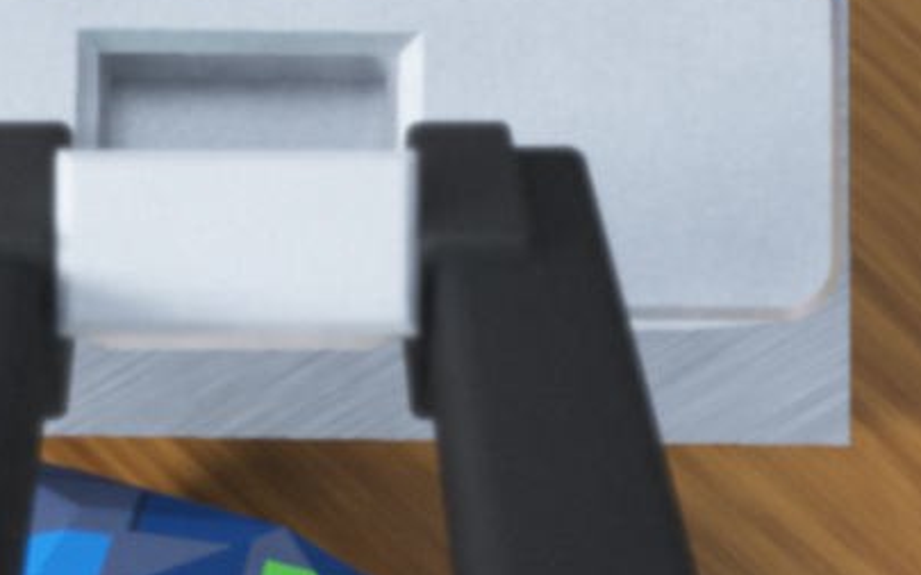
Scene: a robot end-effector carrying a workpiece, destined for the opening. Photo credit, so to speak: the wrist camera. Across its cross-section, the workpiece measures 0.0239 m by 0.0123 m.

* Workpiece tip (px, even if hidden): (243, 283)
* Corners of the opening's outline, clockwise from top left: (96, 48), (401, 52), (399, 236), (93, 232)
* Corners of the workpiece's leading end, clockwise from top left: (125, 227), (361, 227), (362, 339), (124, 339)
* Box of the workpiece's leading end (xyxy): [124, 227, 362, 339]
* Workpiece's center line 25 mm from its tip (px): (241, 268)
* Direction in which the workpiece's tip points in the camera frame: [0.01, 0.07, 1.00]
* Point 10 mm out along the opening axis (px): (248, 129)
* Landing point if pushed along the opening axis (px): (243, 285)
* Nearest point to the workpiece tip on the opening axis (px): (248, 136)
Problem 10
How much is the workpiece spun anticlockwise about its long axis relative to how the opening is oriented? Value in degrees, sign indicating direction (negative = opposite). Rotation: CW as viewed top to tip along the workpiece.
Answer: 1
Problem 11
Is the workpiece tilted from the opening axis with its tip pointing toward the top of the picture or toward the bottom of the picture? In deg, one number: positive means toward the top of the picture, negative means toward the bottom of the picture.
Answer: -1
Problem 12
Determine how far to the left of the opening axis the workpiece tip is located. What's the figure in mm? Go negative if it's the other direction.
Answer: 0
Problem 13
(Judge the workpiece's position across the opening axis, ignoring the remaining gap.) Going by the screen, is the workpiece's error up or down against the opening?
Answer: The error is down on the screen.
